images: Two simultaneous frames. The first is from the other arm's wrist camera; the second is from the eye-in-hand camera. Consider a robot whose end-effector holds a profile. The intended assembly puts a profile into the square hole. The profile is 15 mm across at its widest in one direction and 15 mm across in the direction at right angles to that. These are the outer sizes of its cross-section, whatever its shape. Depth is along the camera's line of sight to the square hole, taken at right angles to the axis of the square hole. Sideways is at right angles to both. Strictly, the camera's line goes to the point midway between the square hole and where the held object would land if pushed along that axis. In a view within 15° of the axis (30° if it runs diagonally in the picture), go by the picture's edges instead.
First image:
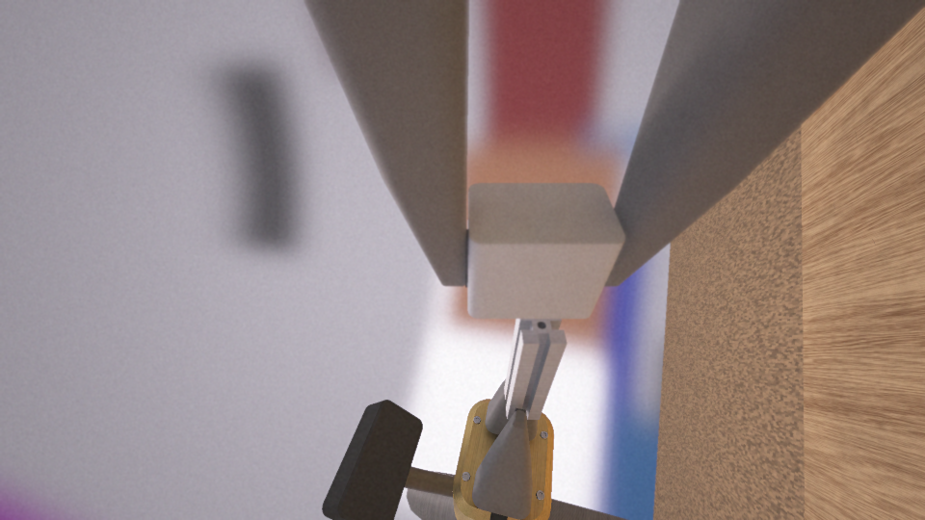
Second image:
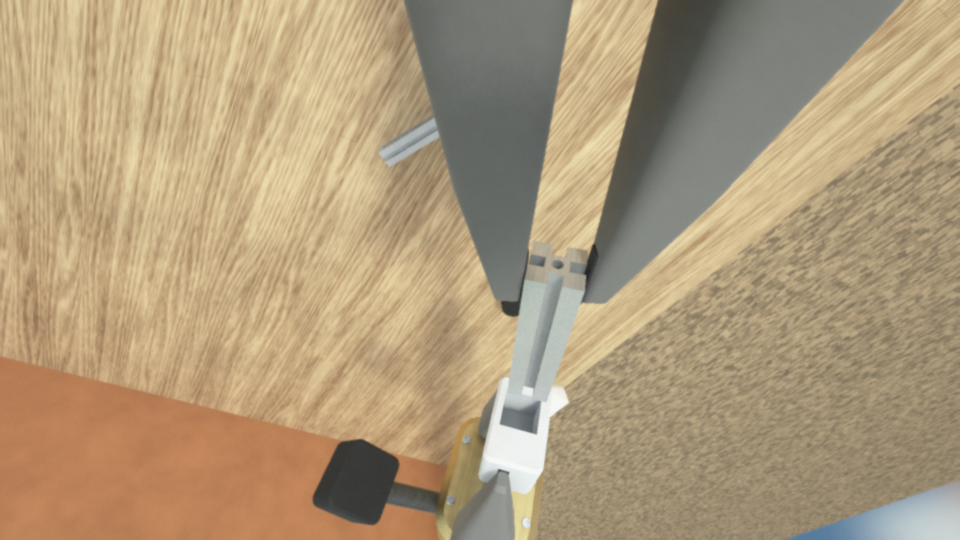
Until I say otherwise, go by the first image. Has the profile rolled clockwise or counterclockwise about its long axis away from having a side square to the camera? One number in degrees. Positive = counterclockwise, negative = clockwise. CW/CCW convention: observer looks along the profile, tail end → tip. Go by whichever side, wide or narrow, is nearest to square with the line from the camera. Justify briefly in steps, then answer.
Across its tip, its midline runs from (520, 325) to (562, 325)
Square to the camera, that would run from (520, 319) to (563, 331)
So it's rolled about 20° clockwise
Answer: -20
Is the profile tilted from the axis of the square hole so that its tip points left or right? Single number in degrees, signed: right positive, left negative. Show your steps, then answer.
Tip at (541, 325)
50 mm back along its center line: (524, 390)
If it were straight, that would be at (524, 385)
The difference has a component of 1.8 px right
At about 2.29 px/mm, that's 1.8 / 2.29 = 0.8 mm
Its tail end leans asin(0.8 / 50) = 1° that way, so its tip points left
Answer: -1
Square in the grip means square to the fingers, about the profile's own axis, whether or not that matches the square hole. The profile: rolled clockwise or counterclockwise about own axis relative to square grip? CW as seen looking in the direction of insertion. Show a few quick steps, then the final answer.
Across its tip, its midline runs from (520, 325) to (562, 325)
Square in the fingers, that would run from (520, 321) to (563, 329)
So it's rolled about 13° clockwise
Answer: Clockwise
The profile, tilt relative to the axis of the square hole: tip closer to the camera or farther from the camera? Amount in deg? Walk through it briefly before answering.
Tip at (541, 325)
50 mm back along its center line: (524, 390)
If it were straight, that would be at (524, 385)
The difference has a component of 4.5 px closer to the camera
At about 2.09 px/mm, that's 4.5 / 2.09 = 2.2 mm
Its tail end leans asin(2.2 / 50) = 3° that way, so its tip points farther from the camera
Answer: Farther, 3 deg
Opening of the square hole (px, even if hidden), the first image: (537, 290)
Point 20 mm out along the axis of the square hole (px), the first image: (528, 324)
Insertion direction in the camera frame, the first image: [0.00, -0.68, -0.74]
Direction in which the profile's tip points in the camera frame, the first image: [0.00, -0.71, -0.70]
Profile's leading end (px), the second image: (529, 379)
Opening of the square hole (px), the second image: (521, 411)
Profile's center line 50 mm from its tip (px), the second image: (549, 298)
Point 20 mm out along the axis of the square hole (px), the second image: (528, 390)
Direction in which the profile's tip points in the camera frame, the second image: [-0.02, 0.68, 0.73]
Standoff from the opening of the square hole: 19.8 mm
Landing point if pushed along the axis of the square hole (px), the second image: (522, 401)
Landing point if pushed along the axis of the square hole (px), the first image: (551, 290)
